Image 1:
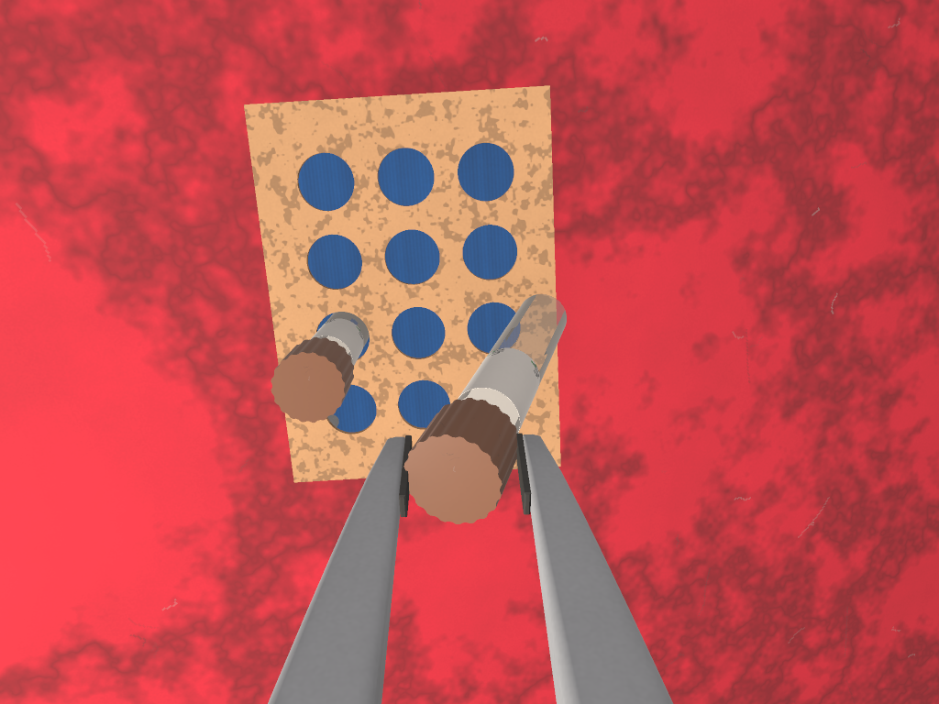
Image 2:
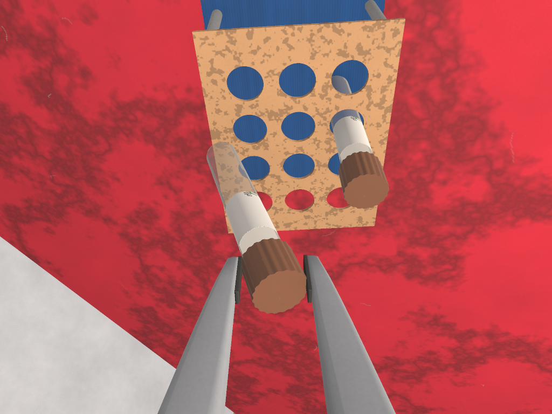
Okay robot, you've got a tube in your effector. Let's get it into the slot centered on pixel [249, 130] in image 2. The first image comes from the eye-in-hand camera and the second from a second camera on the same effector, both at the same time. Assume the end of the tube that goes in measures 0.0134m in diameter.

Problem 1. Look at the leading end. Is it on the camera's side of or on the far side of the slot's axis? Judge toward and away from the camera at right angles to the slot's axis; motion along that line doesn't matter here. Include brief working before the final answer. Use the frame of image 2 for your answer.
Image 2: leading end at (221, 154), slot at (249, 130)
Image 1: leading end at (542, 316), slot at (494, 328)
Let g be the gap along the axis, d the offset away from image 2's camera, and s the offset to the right in image 2
s ≈ -11.9 mm
In image 2 it looks 11.7 mm out along the axis: 0.51 g + 0.86 d + 0.05 s = 11.7
In image 1 it looks -0.3 mm out along the axis: 0.22 g - 0.91 d - 0.34 s = -0.3
Solving: g = 11.4 mm, d = 7.5 mm
So: Far side

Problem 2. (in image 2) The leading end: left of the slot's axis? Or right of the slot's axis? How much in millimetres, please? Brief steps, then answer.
Leading end at (221, 154), slot at (249, 130)
Gap along the axis ≈ 11.2 mm
Pushed straight in, it lands at (222, 141)
Its miss has a component of 25.8 px left
Scale that way ≈ 2.17 px/mm
Offset = 25.8 / 2.17 = 11.9 mm
So: Left, 11.9 mm

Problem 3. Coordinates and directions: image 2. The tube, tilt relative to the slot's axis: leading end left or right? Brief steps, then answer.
Leading end at (221, 154)
50 mm back along its center line: (248, 217)
If it were straight, that would be at (209, 233)
The difference has a component of 36.6 px right
At about 2.83 px/mm, that's 36.6 / 2.83 = 12.9 mm
Its back end leans asin(12.9 / 50) = 15° that way, so its leading end points left
So: Left

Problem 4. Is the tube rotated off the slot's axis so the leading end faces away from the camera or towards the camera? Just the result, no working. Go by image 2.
Away
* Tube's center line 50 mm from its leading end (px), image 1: (502, 388)
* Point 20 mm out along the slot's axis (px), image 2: (248, 154)
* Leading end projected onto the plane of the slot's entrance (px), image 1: (538, 308)

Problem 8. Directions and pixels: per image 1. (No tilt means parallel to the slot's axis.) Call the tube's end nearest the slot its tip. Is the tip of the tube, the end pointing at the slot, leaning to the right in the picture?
Yes

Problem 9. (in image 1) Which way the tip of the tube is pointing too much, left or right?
It points too much to the right.

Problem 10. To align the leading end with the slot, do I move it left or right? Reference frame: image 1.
Left
